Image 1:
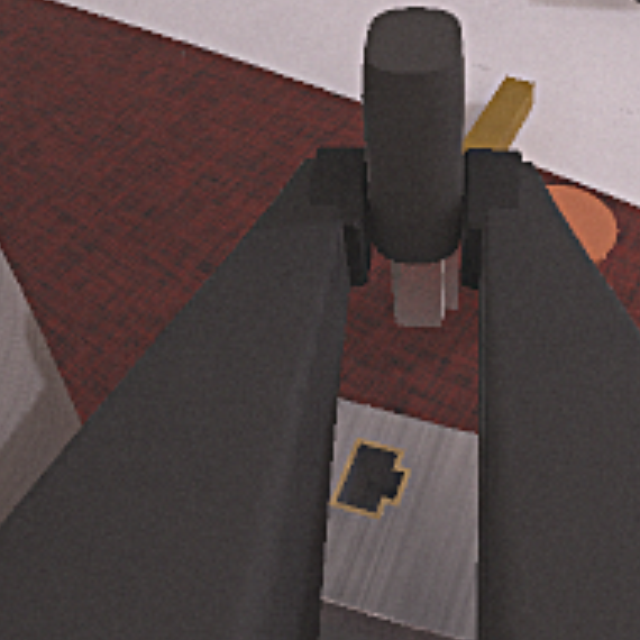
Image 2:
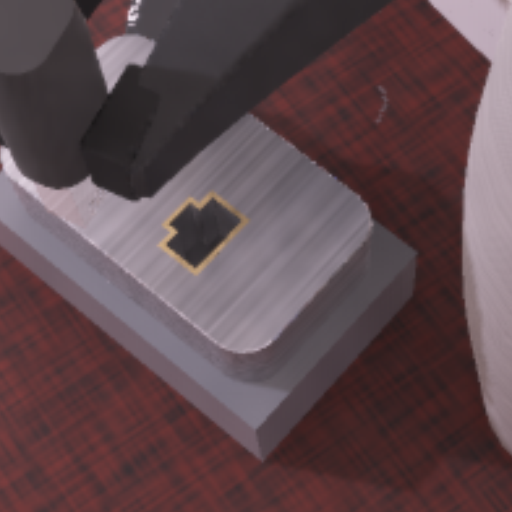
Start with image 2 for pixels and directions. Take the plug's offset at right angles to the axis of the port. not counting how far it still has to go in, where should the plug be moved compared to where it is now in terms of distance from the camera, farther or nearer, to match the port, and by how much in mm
farther, 3.5 mm
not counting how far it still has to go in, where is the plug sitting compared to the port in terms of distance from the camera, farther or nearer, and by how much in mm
nearer, 3.5 mm
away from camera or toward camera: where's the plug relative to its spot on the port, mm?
toward camera, 3.5 mm
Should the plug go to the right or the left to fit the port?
It should go to the right.
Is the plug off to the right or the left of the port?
It's off to the left.
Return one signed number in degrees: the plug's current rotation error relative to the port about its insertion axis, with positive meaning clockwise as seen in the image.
-15
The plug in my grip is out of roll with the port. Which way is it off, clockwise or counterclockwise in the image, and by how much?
Counterclockwise, by 15°.
